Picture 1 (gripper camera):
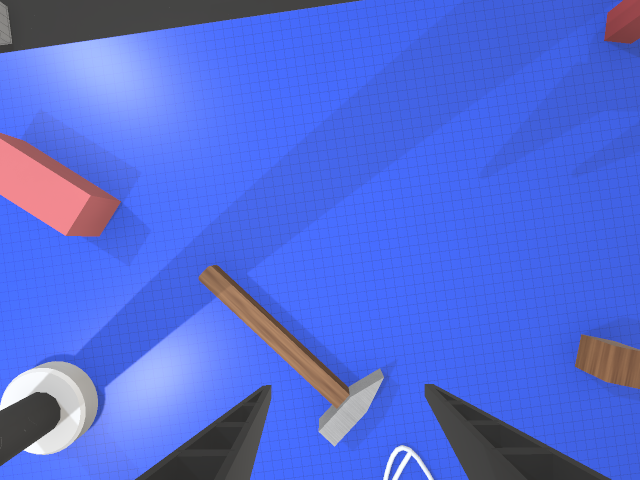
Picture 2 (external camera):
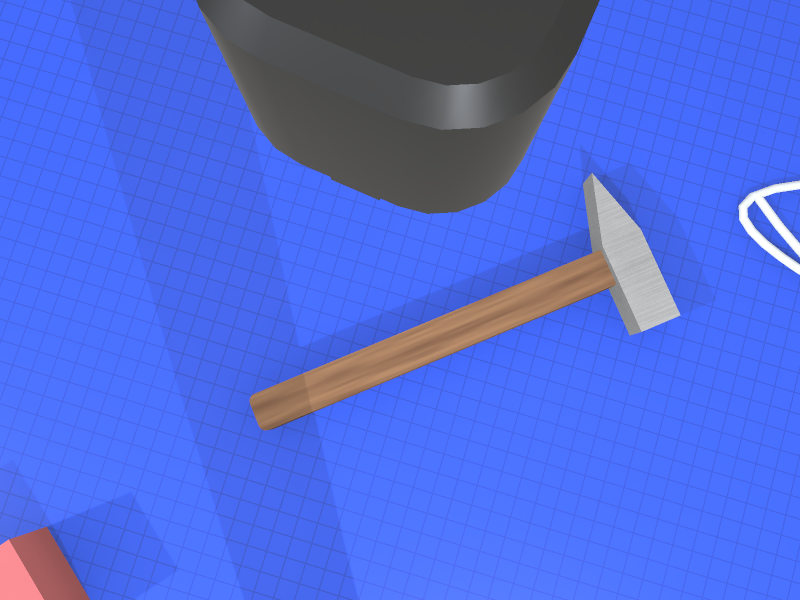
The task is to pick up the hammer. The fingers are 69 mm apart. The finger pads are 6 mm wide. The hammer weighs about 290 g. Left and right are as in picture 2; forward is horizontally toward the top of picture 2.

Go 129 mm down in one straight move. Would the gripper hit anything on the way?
No
